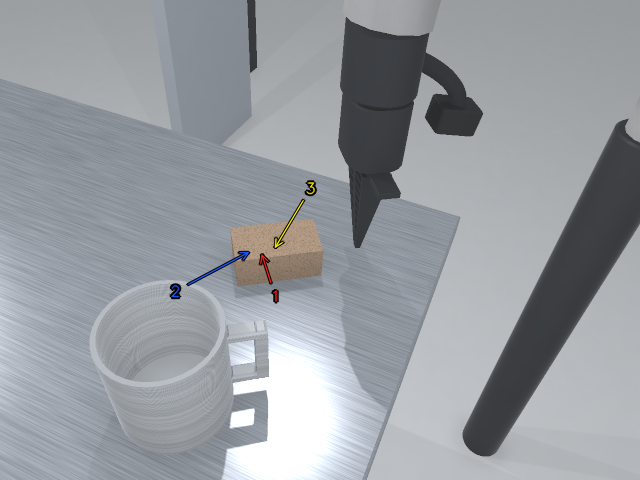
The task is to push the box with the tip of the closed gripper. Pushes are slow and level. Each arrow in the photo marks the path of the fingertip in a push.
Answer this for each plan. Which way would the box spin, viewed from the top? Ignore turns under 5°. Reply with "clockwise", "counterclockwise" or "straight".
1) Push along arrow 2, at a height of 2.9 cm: straight
